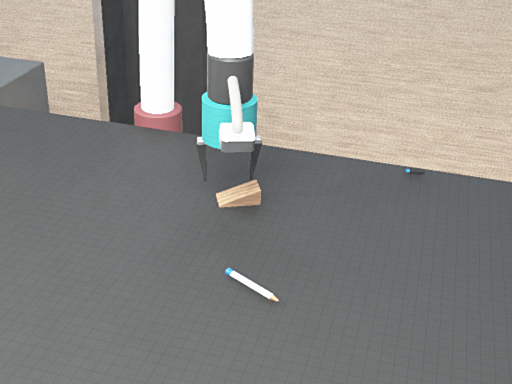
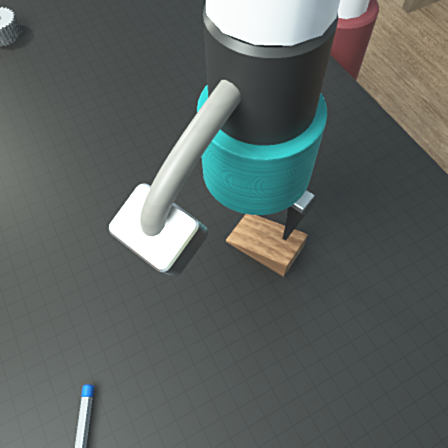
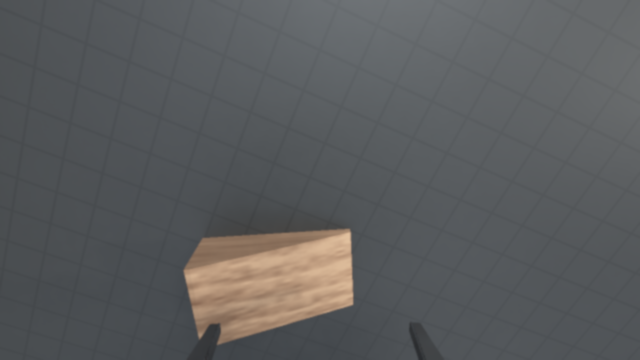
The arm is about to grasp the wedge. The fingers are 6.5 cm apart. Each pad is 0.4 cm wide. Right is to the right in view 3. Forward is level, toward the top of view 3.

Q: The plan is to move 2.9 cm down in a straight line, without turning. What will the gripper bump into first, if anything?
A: The wedge
